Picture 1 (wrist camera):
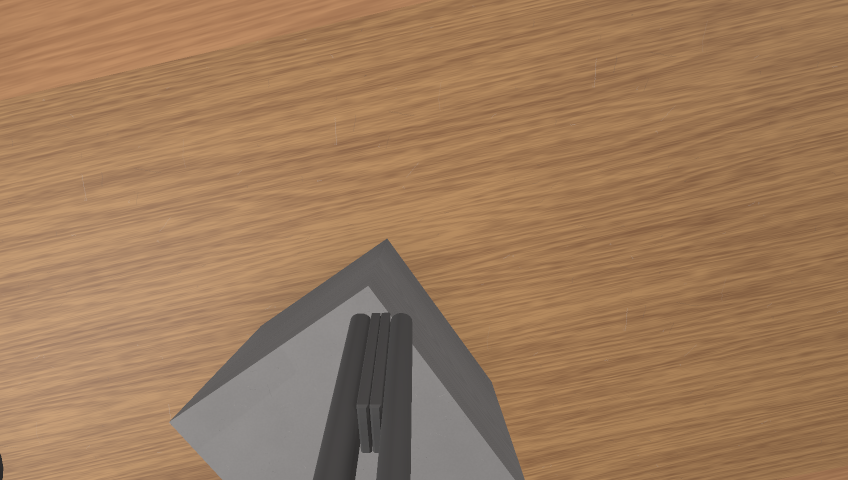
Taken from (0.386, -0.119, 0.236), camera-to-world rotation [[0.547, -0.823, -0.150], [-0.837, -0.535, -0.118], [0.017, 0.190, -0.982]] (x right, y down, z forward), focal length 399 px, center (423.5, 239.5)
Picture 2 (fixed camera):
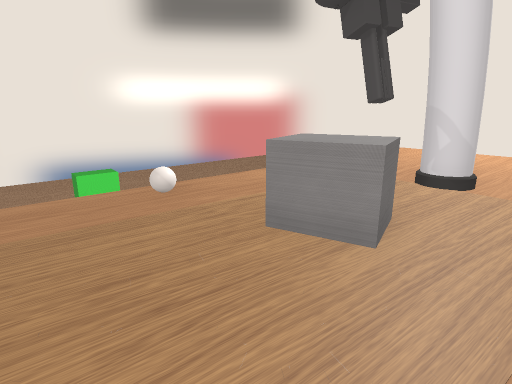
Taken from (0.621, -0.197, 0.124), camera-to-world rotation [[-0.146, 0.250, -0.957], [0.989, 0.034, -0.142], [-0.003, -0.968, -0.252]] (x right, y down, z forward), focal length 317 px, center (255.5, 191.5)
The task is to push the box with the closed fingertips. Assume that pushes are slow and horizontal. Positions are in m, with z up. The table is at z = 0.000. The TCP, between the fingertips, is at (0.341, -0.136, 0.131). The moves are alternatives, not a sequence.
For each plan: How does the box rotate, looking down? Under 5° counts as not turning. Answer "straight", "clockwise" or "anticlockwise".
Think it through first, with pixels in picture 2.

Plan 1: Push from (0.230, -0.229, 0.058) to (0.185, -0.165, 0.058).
Center of mass: (333, 181)
Path: (276, 164) to (326, 159)
Looking along the push, its line passes 0.073 m left of the center of mass.
Pushing on the left turns it clockwise.
Answer: clockwise

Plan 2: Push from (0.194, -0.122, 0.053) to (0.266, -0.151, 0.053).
Center of mass: (333, 181)
Path: (360, 165) to (344, 175)
Looking along the push, its line passes 0.009 m left of the center of mass.
Pushing on the left turns it clockwise.
Answer: clockwise

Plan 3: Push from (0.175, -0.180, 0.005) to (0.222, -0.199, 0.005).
Center of mass: (333, 181)
Path: (313, 195) to (299, 203)
Looking along the push, its line passes 0.052 m right of the center of mass.
Pushing on the right turns it counterclockwise.
Answer: anticlockwise
